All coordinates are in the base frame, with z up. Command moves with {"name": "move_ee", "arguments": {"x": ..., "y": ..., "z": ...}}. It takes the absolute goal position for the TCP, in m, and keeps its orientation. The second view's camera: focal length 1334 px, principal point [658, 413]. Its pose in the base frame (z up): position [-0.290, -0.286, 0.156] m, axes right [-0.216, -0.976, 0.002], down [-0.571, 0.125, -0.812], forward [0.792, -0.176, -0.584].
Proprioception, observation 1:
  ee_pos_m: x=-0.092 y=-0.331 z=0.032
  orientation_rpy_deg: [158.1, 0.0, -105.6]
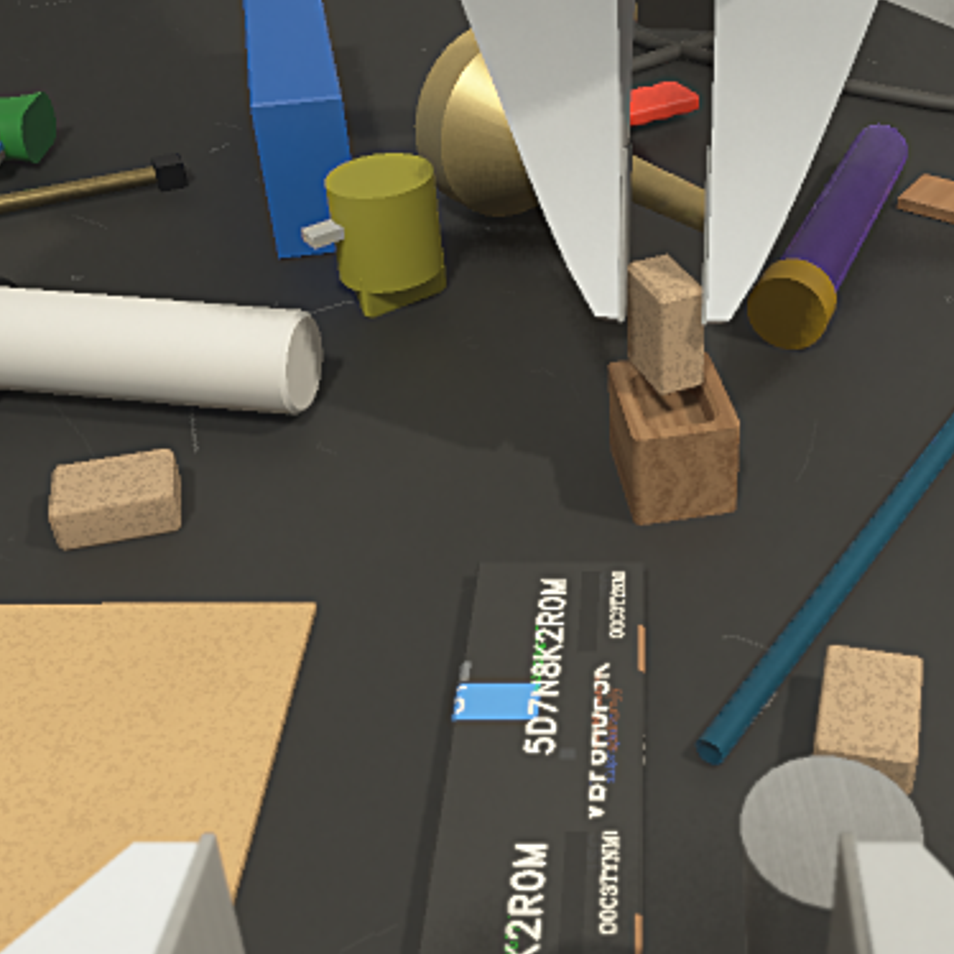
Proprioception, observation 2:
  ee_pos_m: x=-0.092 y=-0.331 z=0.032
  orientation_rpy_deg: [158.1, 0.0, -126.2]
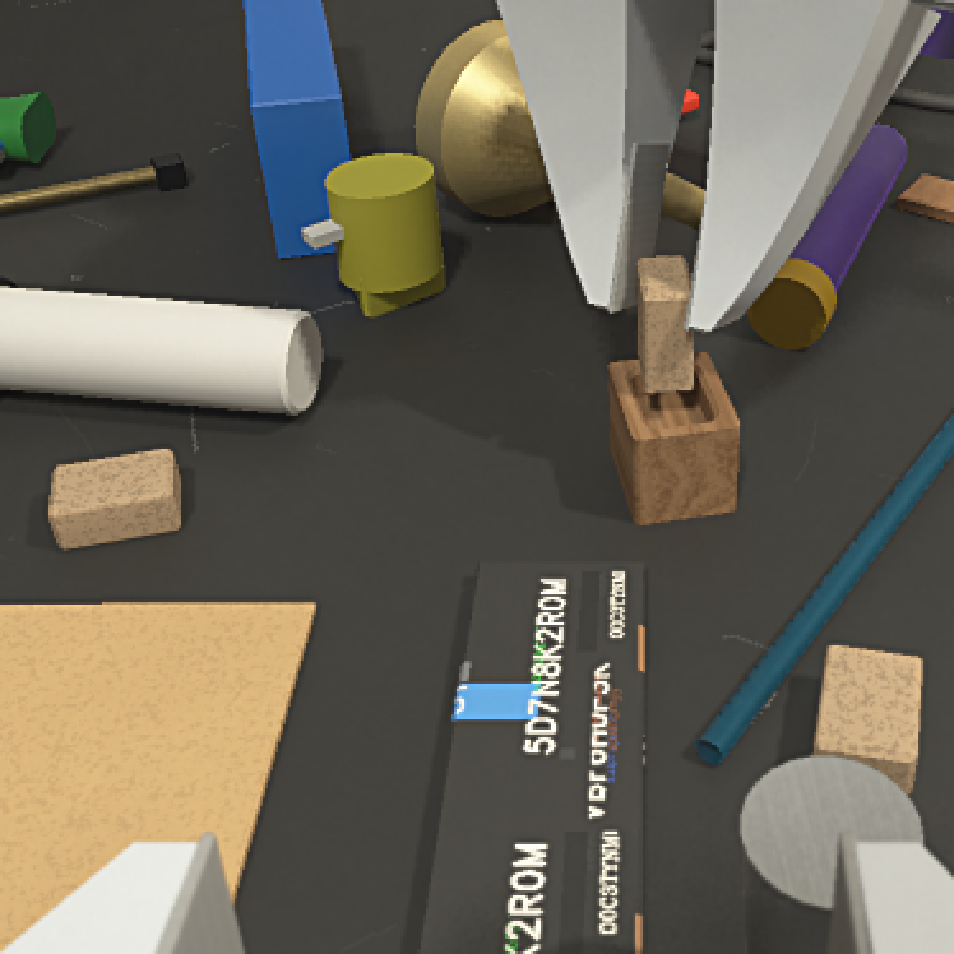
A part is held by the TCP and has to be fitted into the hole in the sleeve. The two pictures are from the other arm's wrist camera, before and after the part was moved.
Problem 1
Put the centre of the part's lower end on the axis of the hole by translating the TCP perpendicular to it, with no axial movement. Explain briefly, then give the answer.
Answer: Now at x=-0.092 y=-0.331 z=0.032
Move by x=-0.006 y=0.000 z=0.000
x: -0.092 - 0.006 = -0.098
y: -0.331 + 0.000 = -0.331
z: 0.032 + 0.000 = 0.032
So: {"name": "move_ee", "arguments": {"x": -0.098, "y": -0.331, "z": 0.032}}
